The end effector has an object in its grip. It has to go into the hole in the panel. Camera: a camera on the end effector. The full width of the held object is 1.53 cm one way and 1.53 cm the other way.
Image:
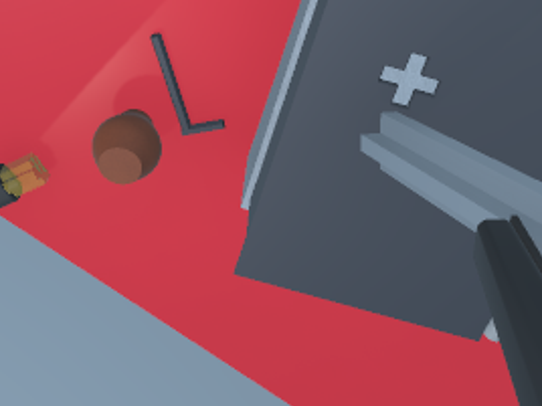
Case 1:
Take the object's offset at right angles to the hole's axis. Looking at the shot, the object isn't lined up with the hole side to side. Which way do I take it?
Right
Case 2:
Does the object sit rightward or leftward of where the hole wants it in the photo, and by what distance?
Leftward, 9.5 mm
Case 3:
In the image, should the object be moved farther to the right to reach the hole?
Yes
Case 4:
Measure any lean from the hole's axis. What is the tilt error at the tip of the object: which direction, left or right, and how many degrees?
Left, 21.0°
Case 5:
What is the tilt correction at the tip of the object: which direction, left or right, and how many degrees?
Right, 21.0°
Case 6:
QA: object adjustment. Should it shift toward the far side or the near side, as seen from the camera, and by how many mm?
Near side, 10.5 mm
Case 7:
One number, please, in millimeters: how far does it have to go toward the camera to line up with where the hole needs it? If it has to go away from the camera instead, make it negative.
+10.5 mm
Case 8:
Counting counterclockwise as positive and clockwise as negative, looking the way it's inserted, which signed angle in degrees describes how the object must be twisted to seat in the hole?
-15.7°
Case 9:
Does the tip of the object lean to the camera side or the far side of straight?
It leans to the far side, by 7.4°.
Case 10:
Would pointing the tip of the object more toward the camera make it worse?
No
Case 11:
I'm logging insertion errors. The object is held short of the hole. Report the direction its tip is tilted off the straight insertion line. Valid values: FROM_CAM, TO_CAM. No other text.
FROM_CAM
